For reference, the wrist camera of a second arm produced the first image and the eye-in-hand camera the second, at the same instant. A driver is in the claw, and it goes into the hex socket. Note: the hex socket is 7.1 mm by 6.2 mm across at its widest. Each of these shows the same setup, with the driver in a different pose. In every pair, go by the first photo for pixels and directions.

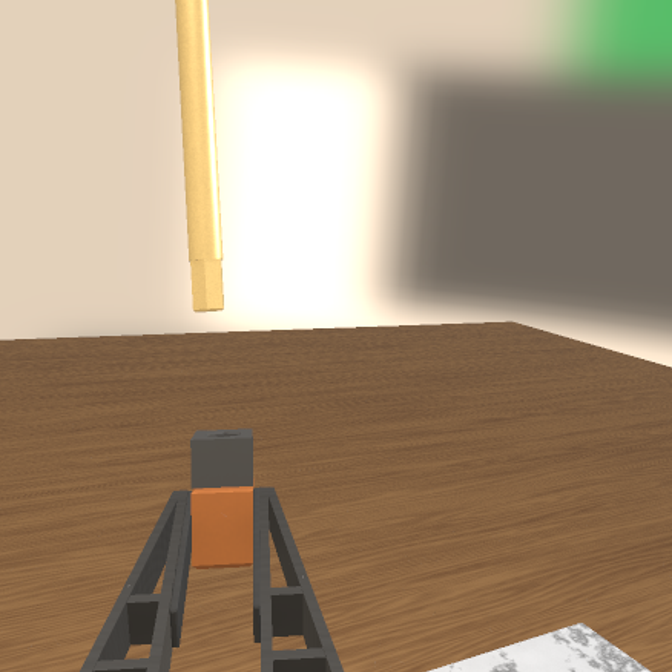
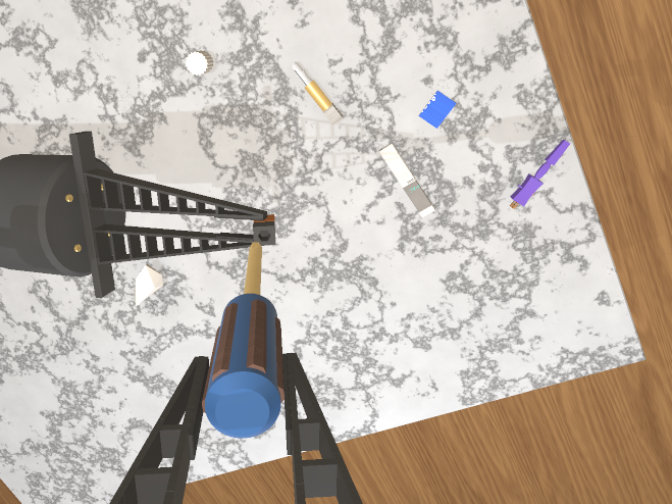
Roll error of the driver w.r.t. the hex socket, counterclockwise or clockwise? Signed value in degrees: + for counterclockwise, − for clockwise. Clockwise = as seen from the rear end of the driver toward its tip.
-2
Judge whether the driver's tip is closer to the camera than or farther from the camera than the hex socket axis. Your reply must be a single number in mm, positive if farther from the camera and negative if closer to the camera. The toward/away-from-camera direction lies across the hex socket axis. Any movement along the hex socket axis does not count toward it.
-4

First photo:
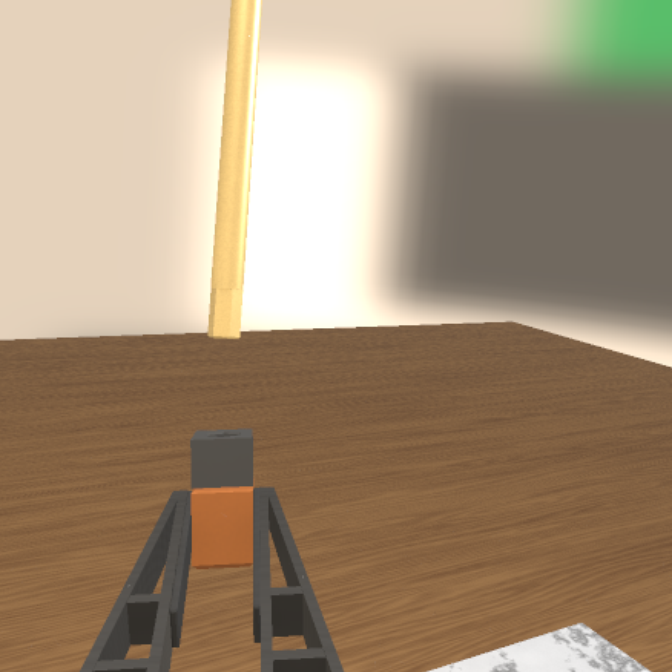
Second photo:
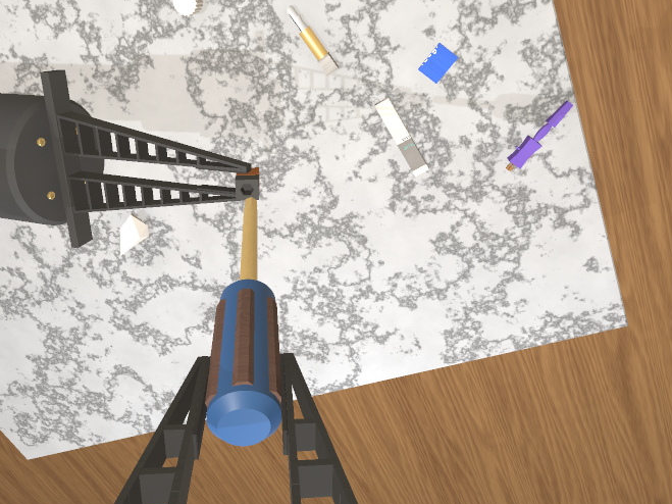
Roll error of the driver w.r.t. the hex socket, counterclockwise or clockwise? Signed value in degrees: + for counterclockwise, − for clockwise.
+23
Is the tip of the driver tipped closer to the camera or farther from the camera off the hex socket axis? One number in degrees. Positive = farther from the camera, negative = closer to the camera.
-1
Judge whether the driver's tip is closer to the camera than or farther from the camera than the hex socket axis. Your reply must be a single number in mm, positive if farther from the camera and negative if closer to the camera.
+3

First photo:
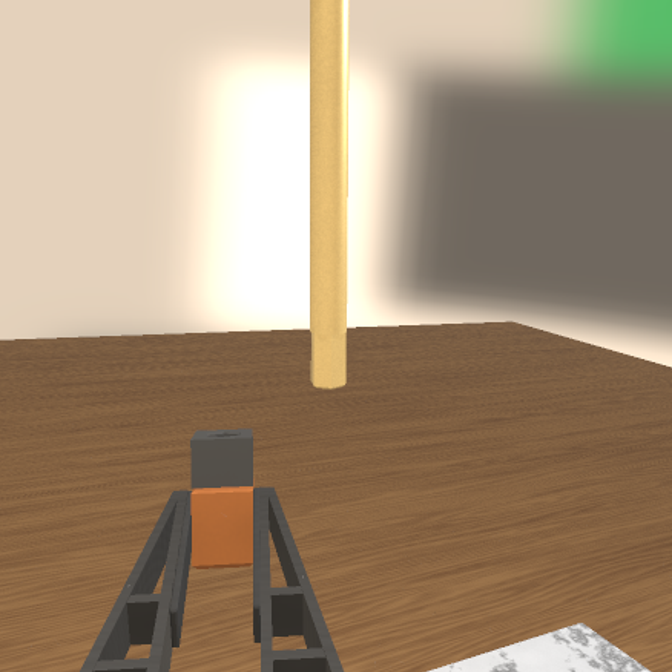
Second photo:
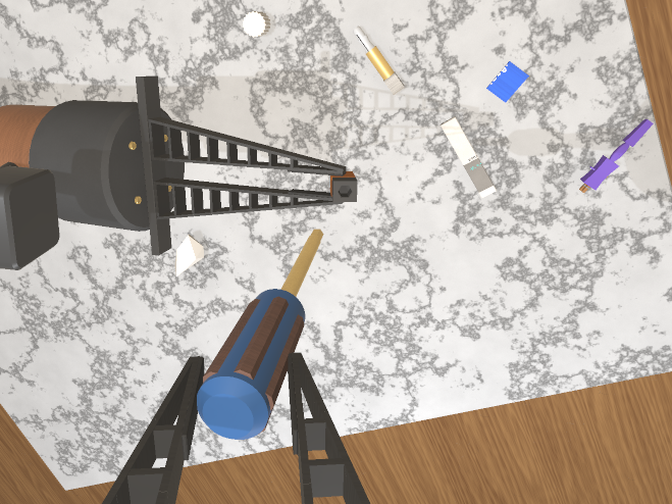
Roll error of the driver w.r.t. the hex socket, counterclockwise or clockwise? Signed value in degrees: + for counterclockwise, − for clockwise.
+5
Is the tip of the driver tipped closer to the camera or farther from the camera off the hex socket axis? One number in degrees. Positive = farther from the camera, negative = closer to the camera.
+12
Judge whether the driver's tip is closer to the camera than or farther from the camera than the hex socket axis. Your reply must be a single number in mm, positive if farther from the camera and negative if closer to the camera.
-15

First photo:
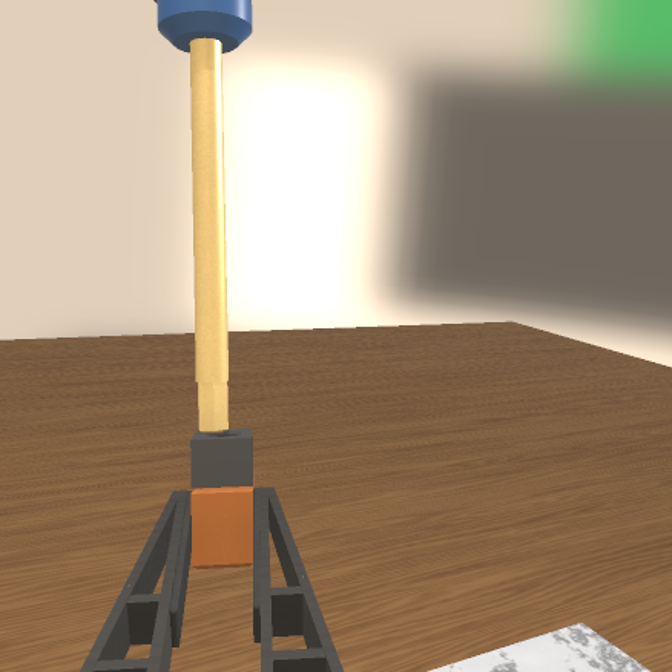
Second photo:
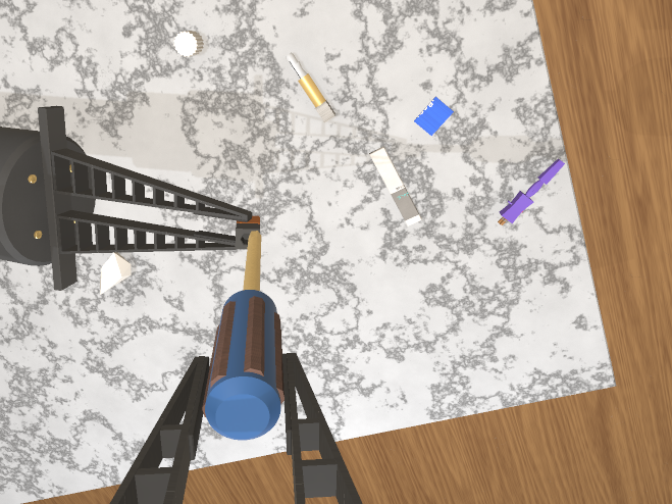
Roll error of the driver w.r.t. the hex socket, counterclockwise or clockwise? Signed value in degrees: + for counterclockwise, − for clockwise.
+7
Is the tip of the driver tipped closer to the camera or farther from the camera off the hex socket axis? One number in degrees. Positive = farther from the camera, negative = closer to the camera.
+1
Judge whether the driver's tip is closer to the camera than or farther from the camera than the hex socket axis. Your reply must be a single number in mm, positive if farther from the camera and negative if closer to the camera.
+4
